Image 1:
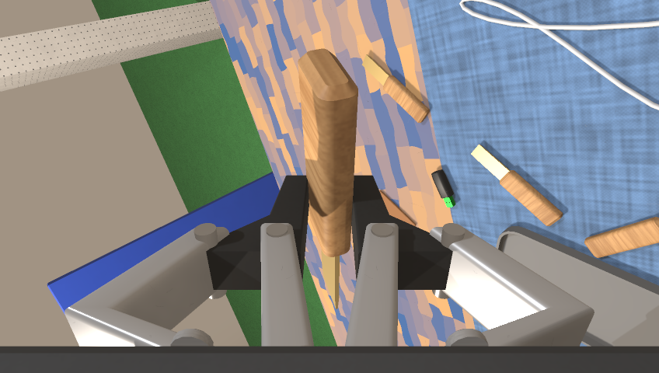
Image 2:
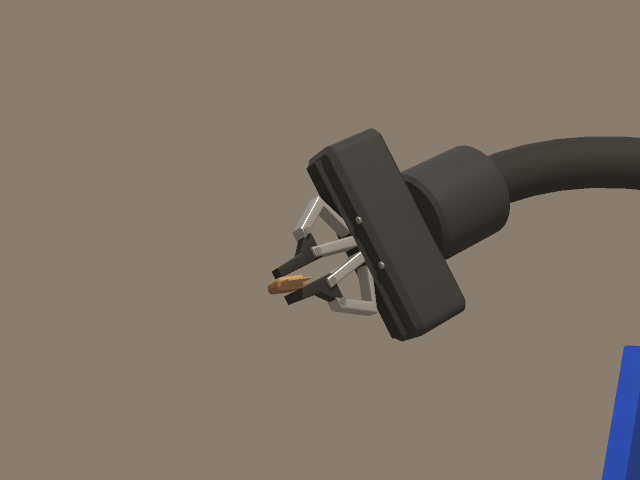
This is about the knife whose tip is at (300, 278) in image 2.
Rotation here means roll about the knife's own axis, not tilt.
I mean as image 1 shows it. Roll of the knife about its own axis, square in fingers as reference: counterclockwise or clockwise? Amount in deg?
Counterclockwise, 19°
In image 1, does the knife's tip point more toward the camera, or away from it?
Away
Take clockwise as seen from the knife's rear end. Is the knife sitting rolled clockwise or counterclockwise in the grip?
Counterclockwise
